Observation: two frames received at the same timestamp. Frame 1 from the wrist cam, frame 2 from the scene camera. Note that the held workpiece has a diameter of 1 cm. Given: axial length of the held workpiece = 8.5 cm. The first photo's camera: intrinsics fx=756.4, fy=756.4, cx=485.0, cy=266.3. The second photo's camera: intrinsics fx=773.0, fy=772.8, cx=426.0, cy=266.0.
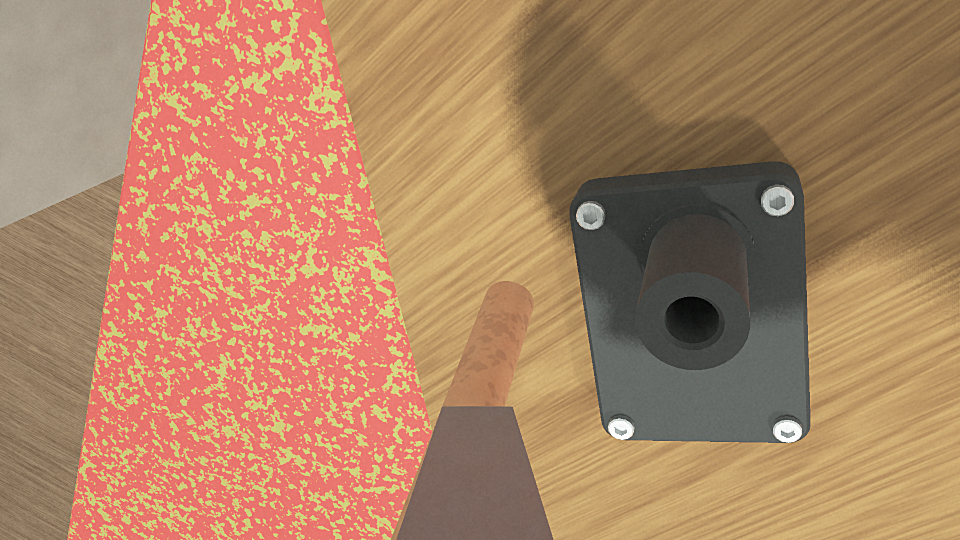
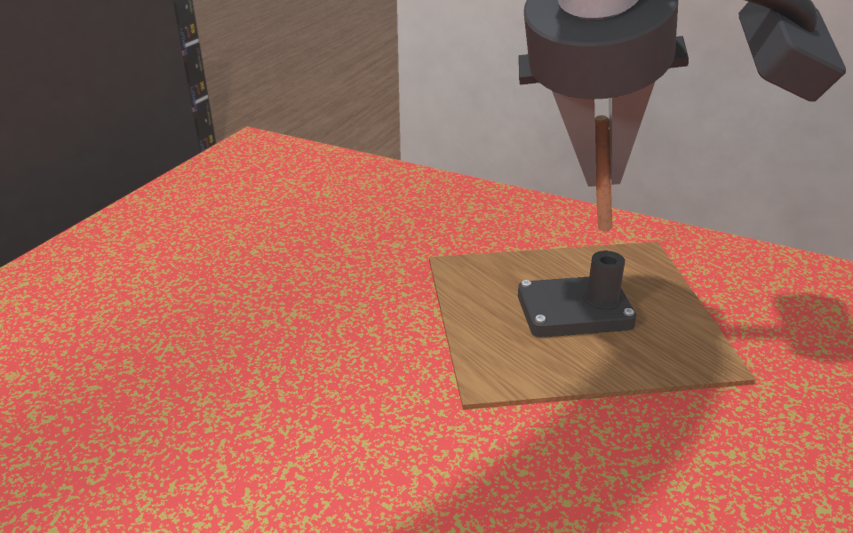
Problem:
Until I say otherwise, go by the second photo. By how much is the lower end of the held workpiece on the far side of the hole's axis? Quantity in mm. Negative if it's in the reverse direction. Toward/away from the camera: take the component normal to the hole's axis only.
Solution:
35.3

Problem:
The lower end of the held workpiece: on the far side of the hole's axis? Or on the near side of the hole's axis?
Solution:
Far side

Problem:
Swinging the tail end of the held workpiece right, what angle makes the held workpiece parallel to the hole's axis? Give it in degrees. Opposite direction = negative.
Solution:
8.6

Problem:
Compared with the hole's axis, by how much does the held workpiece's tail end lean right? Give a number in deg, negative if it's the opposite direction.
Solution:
-8.6

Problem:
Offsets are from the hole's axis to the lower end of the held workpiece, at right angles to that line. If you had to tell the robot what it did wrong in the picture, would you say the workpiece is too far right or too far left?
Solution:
I'd say it's too far left.

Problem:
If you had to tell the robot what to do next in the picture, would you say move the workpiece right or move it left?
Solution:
I'd say move it right.

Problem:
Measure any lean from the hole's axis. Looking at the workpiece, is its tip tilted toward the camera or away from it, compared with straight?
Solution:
away

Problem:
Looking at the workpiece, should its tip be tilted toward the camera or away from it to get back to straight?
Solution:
toward
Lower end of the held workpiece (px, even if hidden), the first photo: (510, 297)
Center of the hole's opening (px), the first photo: (691, 322)
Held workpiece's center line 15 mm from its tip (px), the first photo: (494, 344)
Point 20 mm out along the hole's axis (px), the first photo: (686, 378)
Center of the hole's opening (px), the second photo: (608, 259)
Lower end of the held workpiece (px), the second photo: (605, 228)
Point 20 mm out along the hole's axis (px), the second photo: (612, 233)
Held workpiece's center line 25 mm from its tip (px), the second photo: (604, 197)
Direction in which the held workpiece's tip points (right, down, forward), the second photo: [0.17, 0.80, 0.57]
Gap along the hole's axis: 2.6 mm
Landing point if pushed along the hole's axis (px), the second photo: (604, 231)
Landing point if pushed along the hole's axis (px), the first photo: (514, 291)

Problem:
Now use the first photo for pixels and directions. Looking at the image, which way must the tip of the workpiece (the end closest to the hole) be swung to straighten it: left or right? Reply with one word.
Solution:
right
